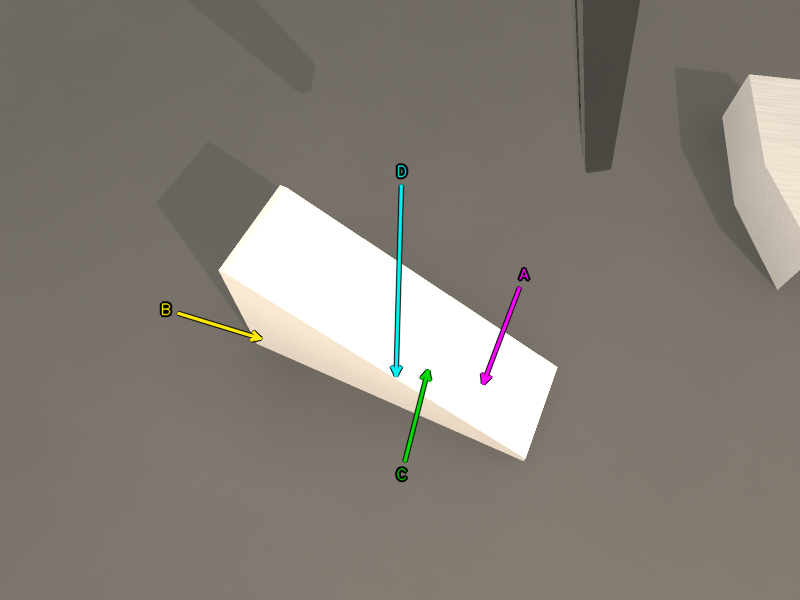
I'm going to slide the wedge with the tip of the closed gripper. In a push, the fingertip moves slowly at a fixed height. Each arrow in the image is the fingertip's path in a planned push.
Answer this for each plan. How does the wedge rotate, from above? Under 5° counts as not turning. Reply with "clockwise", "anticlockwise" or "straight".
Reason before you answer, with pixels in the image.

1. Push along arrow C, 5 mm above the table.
Center of mass: (363, 319)
Path: (405, 460) to (427, 371)
Looking along the push, its line passes 23 mm right of the center of mass.
Pushing on the right turns it counterclockwise.
Answer: anticlockwise
